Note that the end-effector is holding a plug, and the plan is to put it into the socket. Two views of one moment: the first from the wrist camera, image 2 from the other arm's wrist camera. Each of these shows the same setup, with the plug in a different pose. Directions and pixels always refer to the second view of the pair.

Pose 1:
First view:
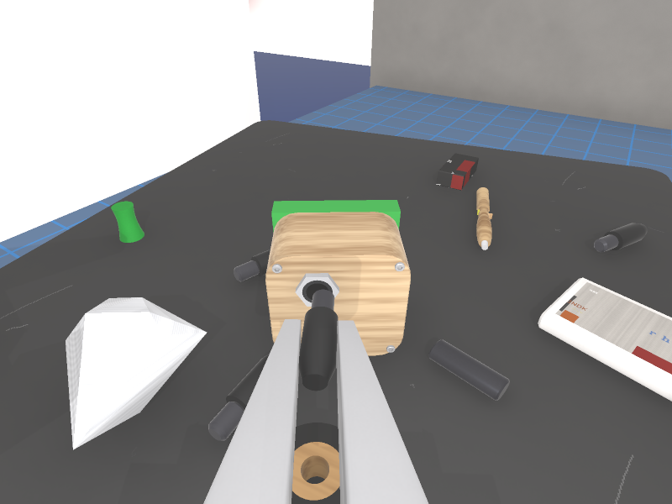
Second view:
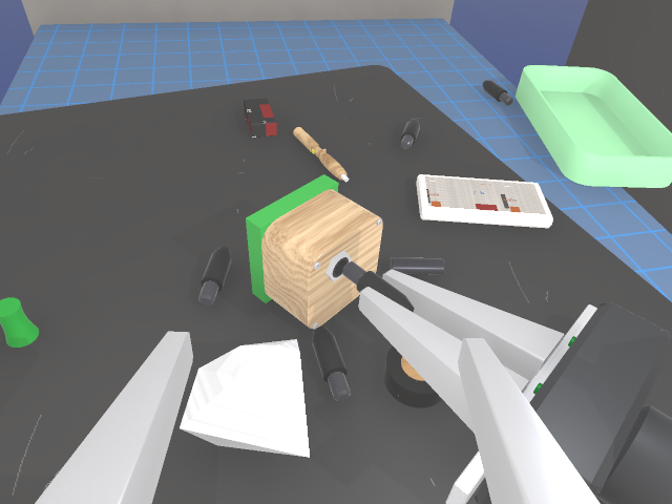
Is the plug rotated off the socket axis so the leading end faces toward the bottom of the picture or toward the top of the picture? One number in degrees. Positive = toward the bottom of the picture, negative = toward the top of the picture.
-3

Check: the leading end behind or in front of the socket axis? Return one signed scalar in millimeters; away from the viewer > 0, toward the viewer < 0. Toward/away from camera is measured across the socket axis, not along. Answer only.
1.8

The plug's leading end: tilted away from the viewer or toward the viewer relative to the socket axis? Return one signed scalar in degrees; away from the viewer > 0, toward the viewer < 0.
3

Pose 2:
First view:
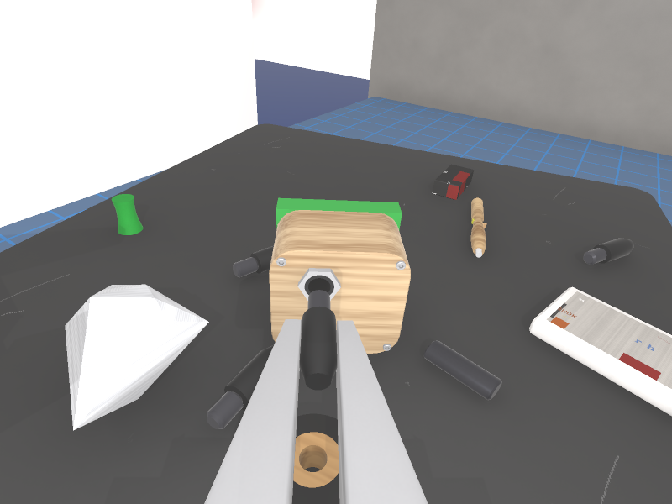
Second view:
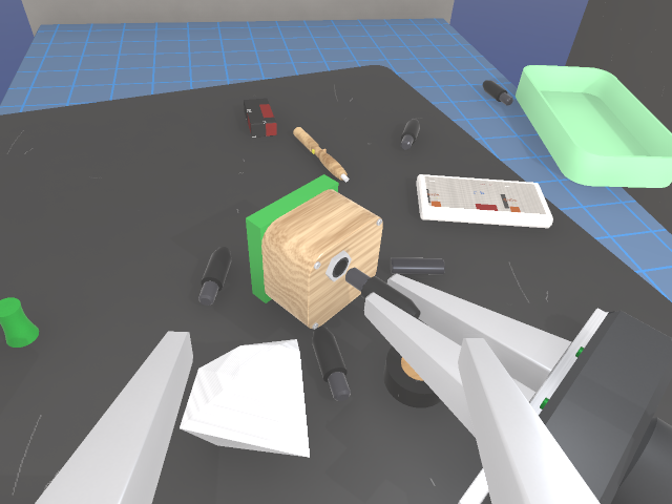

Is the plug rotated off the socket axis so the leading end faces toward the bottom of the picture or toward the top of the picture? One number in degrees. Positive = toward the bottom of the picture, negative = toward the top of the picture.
0

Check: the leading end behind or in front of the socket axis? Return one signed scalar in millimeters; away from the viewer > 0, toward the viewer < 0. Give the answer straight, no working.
0.0

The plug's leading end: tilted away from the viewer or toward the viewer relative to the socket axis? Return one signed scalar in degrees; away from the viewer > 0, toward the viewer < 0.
0

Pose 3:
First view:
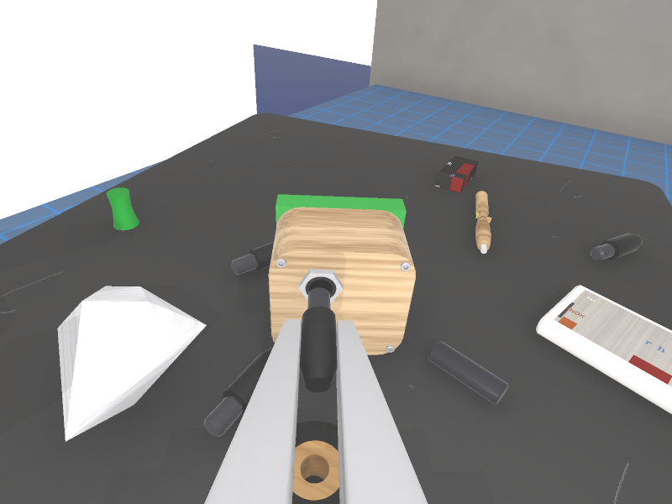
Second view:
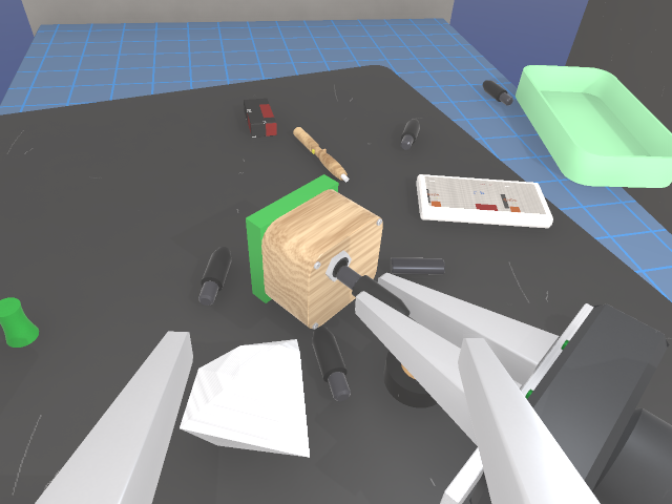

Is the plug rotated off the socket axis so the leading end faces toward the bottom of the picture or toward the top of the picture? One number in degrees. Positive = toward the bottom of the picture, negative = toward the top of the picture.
-2

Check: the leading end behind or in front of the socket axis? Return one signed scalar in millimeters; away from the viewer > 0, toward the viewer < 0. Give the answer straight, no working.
1.1

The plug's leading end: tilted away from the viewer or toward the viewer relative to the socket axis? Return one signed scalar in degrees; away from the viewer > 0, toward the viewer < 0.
-2
